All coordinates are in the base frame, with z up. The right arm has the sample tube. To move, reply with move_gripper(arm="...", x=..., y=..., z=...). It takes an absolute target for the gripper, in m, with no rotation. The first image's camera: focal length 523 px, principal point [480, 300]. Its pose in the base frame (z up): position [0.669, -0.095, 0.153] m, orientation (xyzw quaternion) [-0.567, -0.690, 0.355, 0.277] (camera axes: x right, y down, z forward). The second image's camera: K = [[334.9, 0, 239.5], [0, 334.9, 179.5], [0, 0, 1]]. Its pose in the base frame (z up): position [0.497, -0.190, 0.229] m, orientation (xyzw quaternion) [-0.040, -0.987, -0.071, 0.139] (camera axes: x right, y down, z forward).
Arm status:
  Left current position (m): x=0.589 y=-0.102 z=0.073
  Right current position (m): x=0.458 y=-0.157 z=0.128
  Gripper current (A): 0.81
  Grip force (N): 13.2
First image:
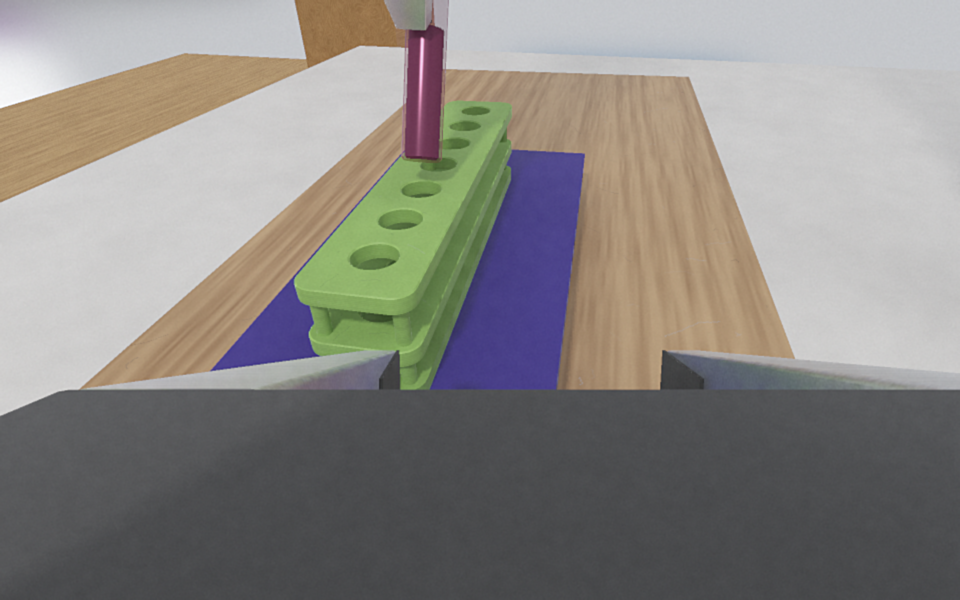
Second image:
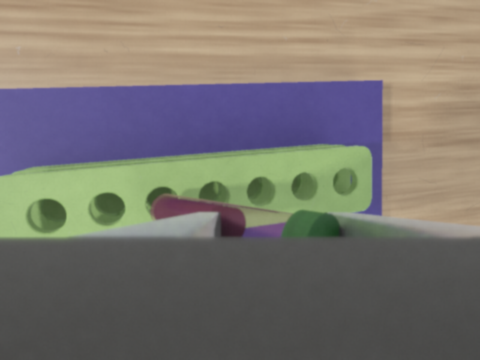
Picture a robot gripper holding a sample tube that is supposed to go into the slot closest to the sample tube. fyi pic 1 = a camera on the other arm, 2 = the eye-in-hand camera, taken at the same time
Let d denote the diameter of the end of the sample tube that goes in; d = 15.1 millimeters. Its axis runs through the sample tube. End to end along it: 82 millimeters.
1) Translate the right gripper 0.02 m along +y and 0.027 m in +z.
move_gripper(arm="right", x=0.458, y=-0.137, z=0.155)
